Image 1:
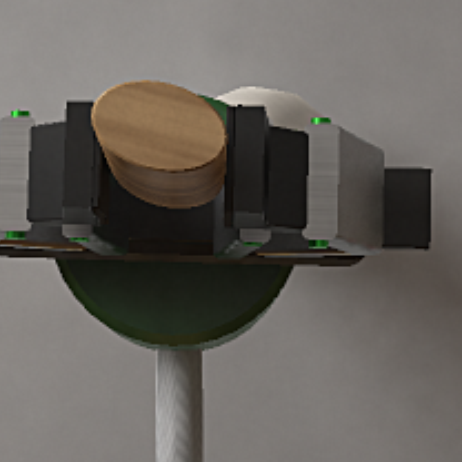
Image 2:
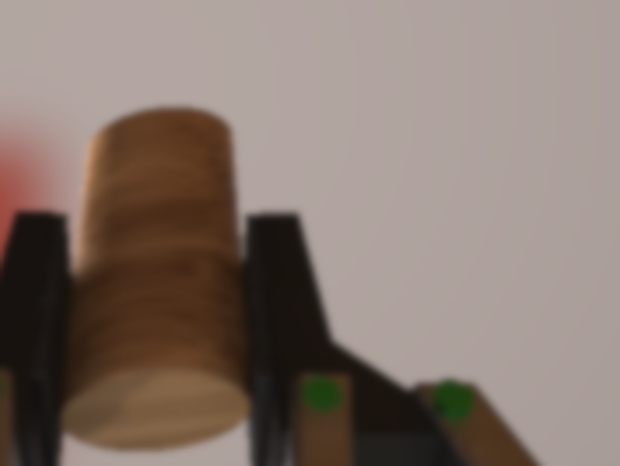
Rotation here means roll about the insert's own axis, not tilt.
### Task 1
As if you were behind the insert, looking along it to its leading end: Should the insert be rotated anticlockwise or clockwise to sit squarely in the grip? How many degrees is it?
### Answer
clockwise, 14 deg
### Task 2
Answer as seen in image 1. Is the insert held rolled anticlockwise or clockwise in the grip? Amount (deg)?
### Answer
clockwise, 14 deg
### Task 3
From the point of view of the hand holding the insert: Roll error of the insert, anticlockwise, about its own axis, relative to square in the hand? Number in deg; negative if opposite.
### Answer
14
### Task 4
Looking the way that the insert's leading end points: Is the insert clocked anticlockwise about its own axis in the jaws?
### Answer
yes
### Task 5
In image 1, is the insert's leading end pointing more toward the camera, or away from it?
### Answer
toward
